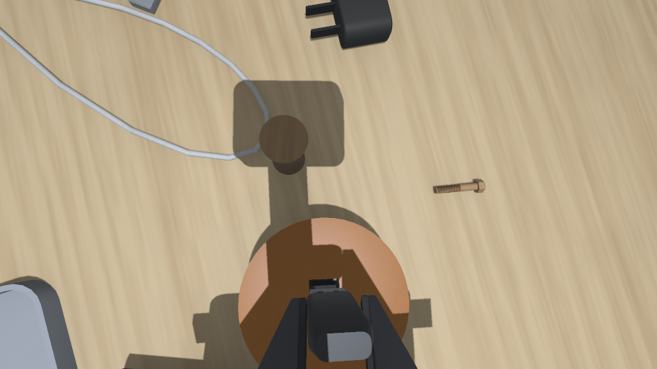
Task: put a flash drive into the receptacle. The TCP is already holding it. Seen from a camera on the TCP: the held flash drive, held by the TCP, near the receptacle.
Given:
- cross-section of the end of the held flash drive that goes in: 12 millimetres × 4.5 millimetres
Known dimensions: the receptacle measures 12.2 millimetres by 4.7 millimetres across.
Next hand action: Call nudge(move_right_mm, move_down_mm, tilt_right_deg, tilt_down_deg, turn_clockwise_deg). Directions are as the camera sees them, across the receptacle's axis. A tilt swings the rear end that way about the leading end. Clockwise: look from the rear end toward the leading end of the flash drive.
nudge(0.0, 0.0, 0, 0, 0)
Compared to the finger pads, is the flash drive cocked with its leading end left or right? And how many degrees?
left, 5°
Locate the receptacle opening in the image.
(324, 285)
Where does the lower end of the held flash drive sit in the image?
(327, 294)
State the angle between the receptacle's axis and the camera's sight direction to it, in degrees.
11°
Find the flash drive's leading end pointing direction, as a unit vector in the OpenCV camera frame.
[-0.07, 0.11, 0.99]
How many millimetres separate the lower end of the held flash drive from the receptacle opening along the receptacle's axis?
Unclear from nearly end-on: roughly 15 to 30 mm. A side view would help.
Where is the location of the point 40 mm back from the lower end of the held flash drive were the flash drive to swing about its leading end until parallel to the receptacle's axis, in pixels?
(338, 331)
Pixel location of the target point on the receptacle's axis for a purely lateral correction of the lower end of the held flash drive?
(327, 294)
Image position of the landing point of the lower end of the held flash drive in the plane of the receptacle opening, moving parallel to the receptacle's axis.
(324, 285)
